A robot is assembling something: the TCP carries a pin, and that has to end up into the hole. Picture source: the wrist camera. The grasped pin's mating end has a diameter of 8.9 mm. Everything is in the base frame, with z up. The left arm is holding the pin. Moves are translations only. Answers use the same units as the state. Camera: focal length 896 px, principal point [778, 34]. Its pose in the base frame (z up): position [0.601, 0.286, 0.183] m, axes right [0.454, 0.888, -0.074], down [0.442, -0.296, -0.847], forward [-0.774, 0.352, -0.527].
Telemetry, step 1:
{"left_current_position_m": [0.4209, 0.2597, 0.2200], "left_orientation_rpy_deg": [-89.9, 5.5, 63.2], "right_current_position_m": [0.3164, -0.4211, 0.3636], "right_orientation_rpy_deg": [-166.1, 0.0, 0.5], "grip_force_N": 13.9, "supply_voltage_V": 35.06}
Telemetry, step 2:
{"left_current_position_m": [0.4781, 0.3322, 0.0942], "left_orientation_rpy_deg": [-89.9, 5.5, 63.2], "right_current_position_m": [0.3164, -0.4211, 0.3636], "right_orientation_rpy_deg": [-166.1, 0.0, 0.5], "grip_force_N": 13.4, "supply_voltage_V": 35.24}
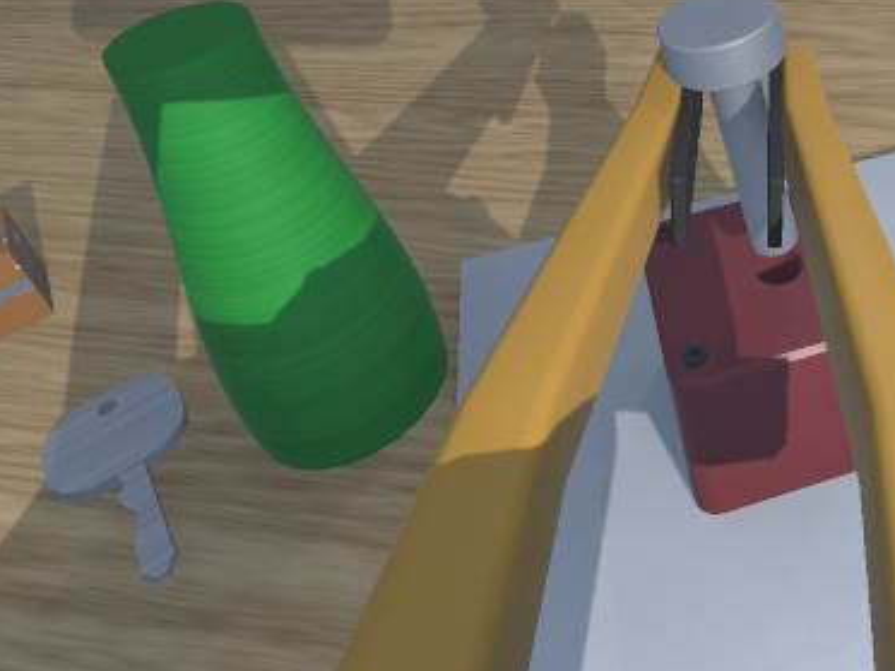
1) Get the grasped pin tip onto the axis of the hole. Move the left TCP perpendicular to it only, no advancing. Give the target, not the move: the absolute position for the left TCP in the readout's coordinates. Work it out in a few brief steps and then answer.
Now at [0.4781, 0.3322, 0.0942]
Move by [-0.0021, 0.0009, 0.0000]
x: 0.4781 - 0.0021 = 0.4760
y: 0.3322 + 0.0009 = 0.3331
z: 0.0942 + 0.0000 = 0.0942
=> [0.4760, 0.3331, 0.0942]

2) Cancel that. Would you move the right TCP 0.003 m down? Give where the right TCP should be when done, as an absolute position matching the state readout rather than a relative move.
[0.3164, -0.4211, 0.3606]
